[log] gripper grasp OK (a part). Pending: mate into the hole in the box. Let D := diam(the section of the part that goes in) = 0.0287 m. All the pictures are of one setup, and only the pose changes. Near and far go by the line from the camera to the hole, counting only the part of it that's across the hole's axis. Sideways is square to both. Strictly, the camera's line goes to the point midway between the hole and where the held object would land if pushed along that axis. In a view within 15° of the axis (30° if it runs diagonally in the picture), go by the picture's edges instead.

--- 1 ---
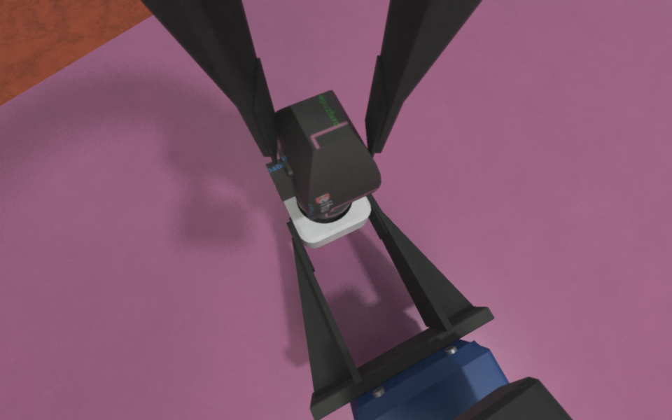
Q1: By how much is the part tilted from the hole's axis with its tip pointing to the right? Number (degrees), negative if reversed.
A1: 0
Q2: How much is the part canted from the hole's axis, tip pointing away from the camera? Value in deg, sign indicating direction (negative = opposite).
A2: 0
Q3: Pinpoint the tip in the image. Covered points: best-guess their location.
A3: (324, 191)
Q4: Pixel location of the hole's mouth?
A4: (324, 196)
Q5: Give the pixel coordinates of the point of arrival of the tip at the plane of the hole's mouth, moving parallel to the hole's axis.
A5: (324, 196)
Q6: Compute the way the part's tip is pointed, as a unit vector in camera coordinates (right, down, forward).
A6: [-0.02, 0.32, 0.95]

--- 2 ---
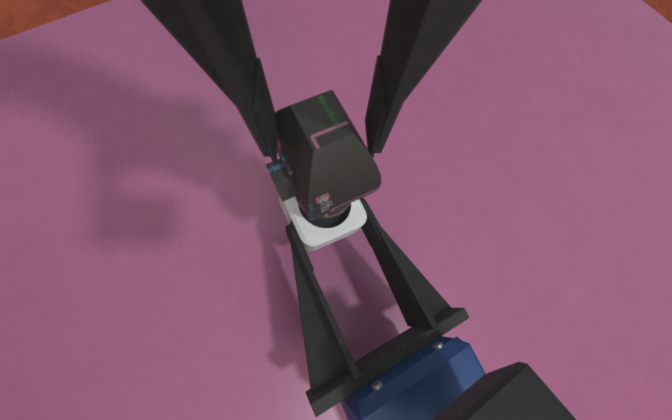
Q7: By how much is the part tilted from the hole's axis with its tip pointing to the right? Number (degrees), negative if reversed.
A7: 10
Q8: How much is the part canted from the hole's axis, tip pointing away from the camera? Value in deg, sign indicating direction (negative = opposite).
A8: 5
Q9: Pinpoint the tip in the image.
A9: (324, 191)
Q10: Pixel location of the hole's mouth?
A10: (325, 202)
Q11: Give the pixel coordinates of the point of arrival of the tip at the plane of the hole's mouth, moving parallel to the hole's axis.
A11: (319, 201)
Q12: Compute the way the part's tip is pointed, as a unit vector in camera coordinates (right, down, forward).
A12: [-0.02, 0.32, 0.95]

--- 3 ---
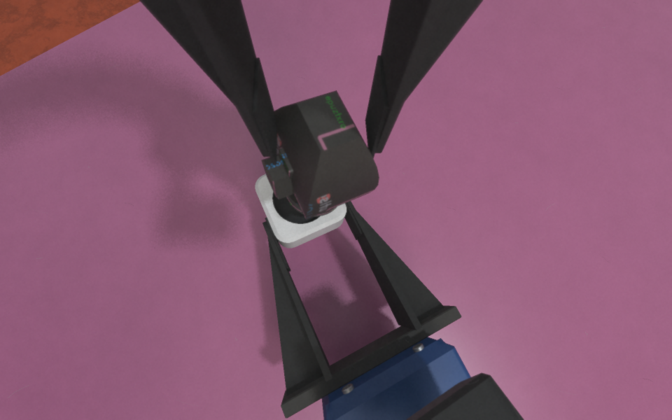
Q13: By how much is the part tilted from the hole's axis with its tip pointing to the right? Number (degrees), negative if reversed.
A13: -4
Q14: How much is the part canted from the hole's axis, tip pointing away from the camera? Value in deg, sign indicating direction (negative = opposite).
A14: 1
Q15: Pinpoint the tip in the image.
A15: (314, 189)
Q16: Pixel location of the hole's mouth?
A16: (300, 196)
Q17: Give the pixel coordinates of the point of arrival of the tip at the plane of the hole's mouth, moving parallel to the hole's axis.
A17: (314, 195)
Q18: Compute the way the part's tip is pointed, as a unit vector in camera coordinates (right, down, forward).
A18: [-0.15, 0.30, 0.94]

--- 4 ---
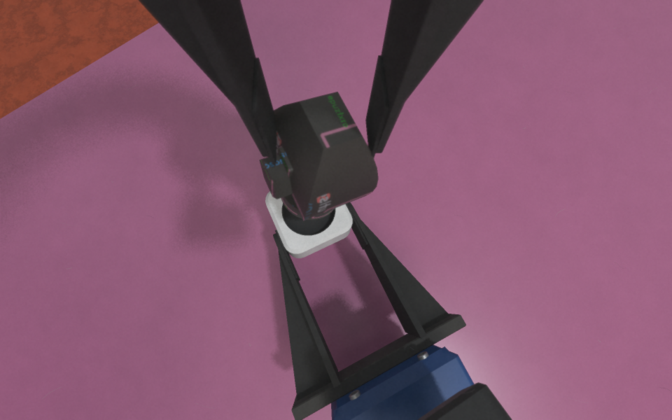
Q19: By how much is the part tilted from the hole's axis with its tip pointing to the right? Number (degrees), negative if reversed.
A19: -10
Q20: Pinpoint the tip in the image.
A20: (309, 192)
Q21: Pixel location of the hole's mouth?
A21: (308, 209)
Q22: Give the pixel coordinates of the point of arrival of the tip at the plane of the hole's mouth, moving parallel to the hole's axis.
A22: (311, 204)
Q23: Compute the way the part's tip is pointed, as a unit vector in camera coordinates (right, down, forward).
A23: [-0.20, 0.34, 0.92]

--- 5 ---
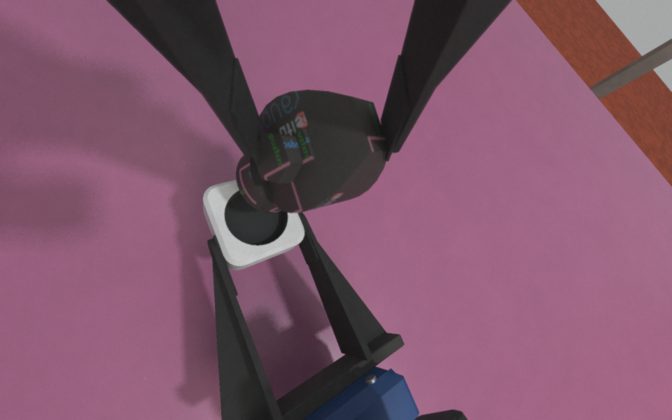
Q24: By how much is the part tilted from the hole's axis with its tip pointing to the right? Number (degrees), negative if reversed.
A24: -23
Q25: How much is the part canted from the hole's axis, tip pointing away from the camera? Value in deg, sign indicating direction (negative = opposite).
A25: -10
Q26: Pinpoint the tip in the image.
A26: (263, 182)
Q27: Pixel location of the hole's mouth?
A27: (257, 215)
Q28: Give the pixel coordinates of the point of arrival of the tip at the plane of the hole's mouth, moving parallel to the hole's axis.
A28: (258, 194)
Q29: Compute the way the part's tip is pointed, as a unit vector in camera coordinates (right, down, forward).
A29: [-0.75, 0.26, 0.60]

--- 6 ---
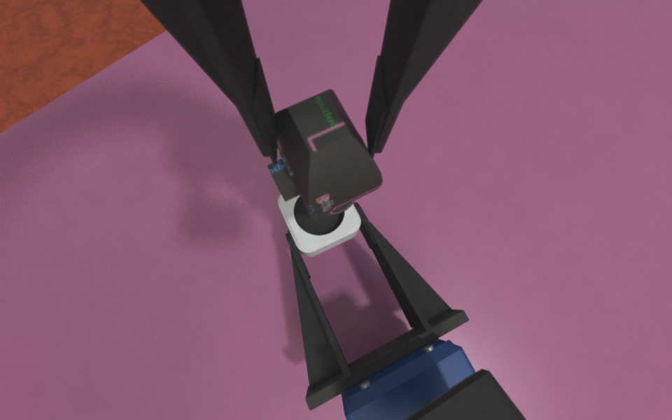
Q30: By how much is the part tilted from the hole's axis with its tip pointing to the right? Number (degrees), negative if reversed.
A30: 4
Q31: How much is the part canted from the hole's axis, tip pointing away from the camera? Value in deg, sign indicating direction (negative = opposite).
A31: 2
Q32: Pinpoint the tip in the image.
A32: (329, 188)
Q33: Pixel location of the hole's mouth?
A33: (319, 210)
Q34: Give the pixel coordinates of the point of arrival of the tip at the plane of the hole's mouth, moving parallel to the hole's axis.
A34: (329, 205)
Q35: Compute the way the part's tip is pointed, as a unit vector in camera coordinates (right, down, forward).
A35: [0.04, 0.28, 0.96]

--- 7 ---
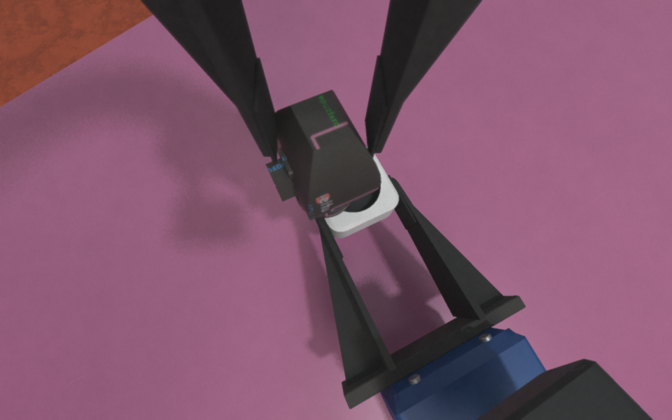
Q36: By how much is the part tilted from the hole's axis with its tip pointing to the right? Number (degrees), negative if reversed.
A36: 0
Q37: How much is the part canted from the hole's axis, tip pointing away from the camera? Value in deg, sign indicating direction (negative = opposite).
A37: 0
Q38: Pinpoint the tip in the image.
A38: (324, 191)
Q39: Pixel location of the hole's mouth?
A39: (352, 185)
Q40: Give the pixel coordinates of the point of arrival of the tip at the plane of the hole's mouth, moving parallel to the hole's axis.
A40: (324, 193)
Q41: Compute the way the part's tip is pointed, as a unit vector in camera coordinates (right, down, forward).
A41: [-0.02, 0.31, 0.95]

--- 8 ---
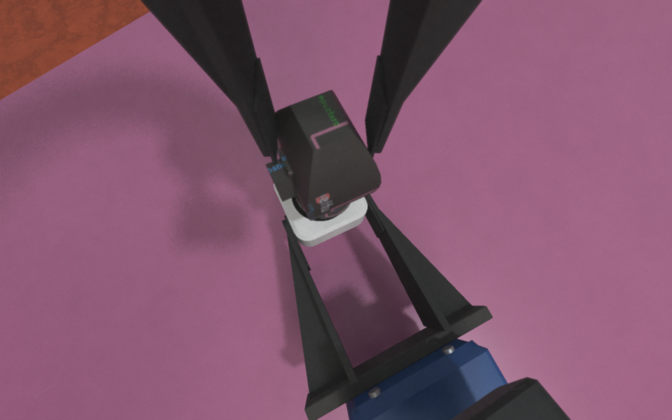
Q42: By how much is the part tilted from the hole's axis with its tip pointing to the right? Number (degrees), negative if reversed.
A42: 0
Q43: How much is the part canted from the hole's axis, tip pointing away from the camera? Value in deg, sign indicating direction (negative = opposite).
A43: 0
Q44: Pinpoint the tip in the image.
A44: (324, 191)
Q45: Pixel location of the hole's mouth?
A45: (320, 193)
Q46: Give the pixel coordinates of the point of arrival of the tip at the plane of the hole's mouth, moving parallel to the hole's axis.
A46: (324, 194)
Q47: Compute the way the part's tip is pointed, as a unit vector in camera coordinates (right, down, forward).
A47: [-0.02, 0.32, 0.95]
